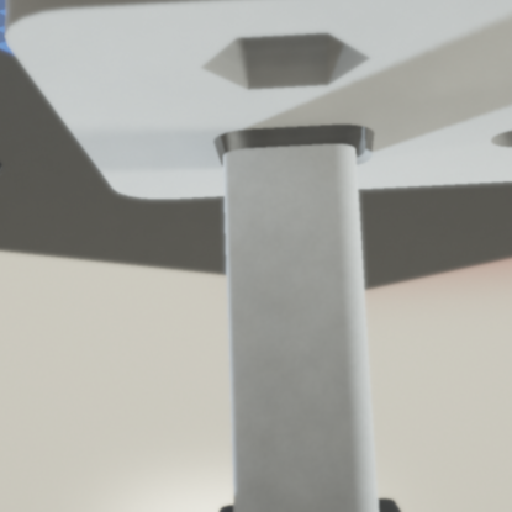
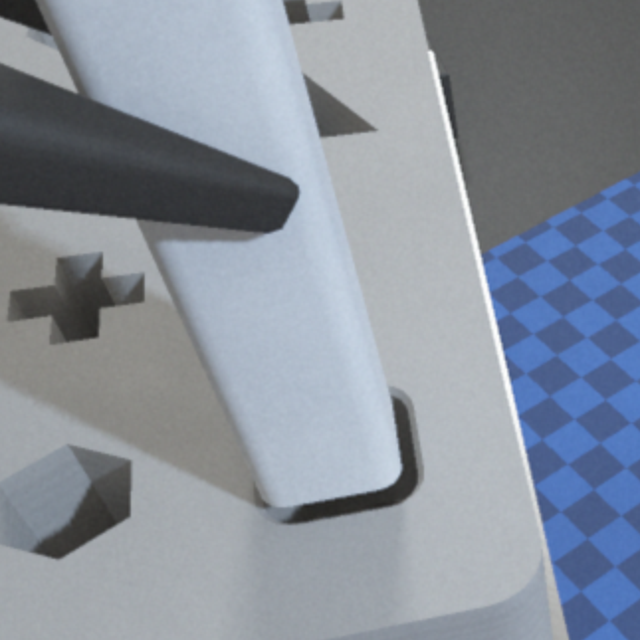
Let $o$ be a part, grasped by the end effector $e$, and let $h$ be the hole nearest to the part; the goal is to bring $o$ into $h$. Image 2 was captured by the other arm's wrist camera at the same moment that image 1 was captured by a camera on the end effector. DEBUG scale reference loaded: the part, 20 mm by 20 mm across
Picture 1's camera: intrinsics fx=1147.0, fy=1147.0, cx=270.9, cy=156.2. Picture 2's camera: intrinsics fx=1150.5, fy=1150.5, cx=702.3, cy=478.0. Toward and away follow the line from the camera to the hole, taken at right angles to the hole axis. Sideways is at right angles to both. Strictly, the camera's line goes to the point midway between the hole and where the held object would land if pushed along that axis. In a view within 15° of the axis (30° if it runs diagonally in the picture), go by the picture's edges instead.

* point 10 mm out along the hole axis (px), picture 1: (298, 211)
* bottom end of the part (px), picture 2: (327, 445)

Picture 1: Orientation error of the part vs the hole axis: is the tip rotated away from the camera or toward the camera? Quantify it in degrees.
away, 0.5°

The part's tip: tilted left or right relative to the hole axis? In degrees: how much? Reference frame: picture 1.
0.0°
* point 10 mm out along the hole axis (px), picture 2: (322, 408)
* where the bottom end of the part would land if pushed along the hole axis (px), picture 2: (331, 456)
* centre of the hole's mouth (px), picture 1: (295, 149)
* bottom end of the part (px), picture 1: (290, 165)
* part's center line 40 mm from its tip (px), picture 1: (302, 427)
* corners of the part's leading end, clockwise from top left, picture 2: (255, 407), (388, 384), (403, 484), (261, 511)

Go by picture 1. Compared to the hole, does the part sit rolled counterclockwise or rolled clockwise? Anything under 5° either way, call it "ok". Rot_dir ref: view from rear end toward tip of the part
ok
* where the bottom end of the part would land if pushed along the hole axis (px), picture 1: (289, 148)

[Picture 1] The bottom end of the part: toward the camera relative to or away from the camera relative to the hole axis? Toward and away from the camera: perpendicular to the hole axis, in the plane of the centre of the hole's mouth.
toward
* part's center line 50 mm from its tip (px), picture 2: (230, 170)

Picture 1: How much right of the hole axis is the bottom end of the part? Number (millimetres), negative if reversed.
-0.8

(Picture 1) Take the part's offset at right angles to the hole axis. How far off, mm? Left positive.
0.8 mm
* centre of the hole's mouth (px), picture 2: (336, 451)
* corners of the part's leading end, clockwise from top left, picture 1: (220, 150), (355, 142), (353, 179), (232, 185)
